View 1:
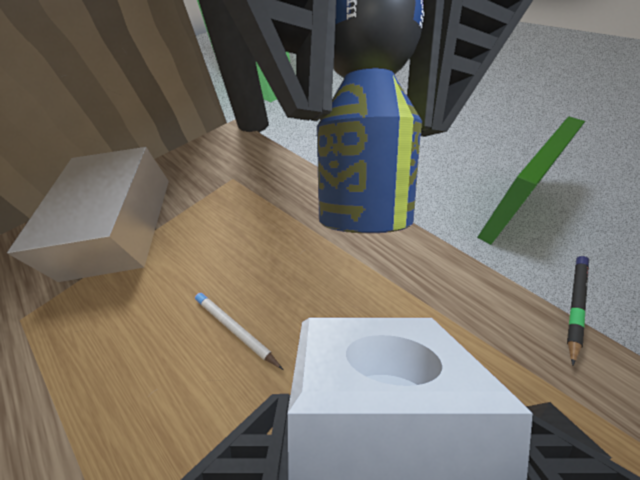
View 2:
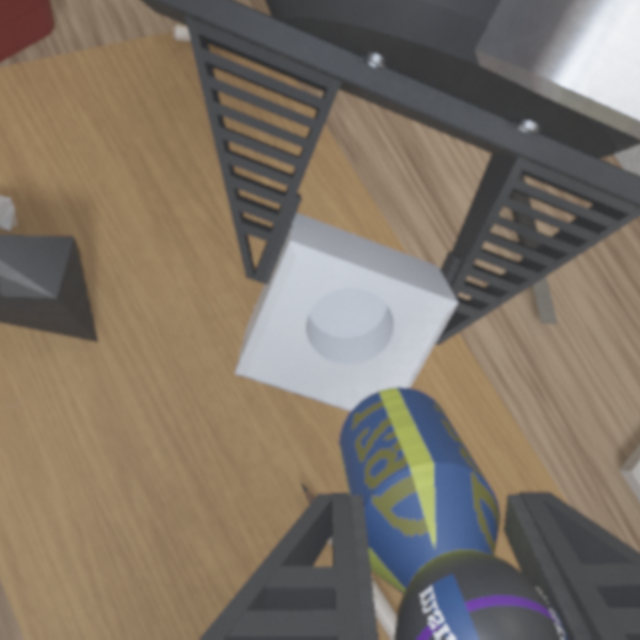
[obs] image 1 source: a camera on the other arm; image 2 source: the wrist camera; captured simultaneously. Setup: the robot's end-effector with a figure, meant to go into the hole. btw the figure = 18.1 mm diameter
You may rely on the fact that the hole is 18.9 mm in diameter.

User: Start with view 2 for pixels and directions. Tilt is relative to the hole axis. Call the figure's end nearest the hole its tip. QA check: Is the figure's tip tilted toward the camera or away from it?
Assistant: The tip is tilted 8° away from the camera.
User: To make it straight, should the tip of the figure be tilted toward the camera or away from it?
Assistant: The tip should be tilted 8° toward the camera.
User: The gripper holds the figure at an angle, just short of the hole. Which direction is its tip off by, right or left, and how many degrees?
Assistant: Left, 7 degrees
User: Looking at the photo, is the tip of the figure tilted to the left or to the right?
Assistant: To the left.
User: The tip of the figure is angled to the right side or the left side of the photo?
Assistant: It is angled to the left side.
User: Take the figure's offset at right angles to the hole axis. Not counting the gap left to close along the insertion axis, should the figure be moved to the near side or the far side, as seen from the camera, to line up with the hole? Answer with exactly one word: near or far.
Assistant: near
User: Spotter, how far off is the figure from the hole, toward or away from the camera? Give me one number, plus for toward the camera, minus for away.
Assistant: -4 mm
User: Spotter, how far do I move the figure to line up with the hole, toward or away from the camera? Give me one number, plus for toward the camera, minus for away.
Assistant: +4 mm
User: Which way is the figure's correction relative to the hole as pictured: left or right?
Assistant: Left
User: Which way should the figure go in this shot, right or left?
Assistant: It should go left.
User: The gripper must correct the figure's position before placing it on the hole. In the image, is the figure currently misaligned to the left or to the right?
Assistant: To the right
